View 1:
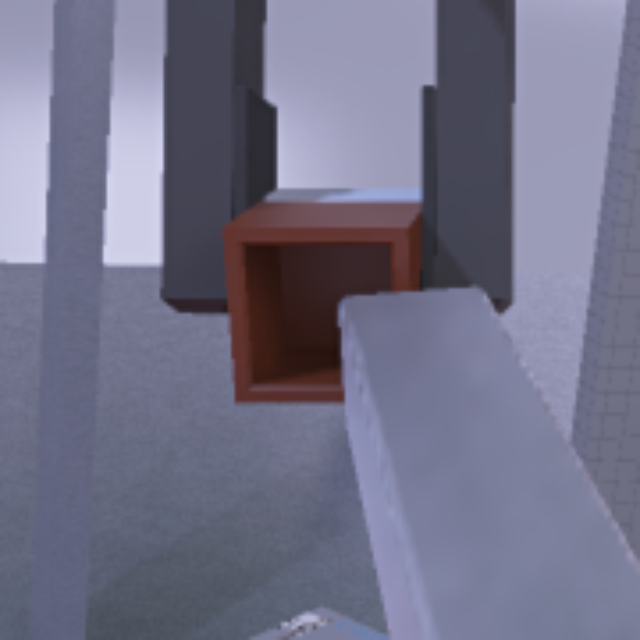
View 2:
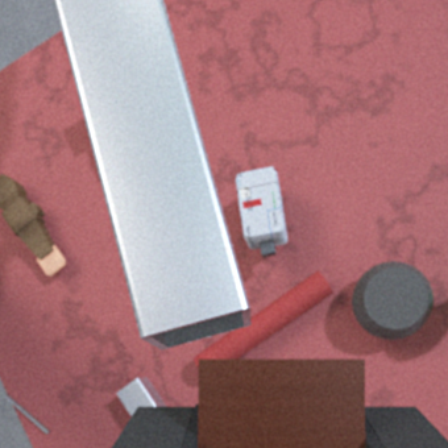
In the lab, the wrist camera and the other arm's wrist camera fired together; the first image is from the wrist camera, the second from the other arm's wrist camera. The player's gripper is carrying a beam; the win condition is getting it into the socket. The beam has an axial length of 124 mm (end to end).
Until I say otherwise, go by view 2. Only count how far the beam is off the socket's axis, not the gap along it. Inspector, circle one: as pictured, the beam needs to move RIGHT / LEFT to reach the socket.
Right
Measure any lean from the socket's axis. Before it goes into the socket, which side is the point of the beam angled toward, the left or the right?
It's angled toward the right.
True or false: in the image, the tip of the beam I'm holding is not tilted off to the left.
True
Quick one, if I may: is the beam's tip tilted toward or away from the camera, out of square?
Toward
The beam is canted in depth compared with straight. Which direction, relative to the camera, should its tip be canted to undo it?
Away from the camera
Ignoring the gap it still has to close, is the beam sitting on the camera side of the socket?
No
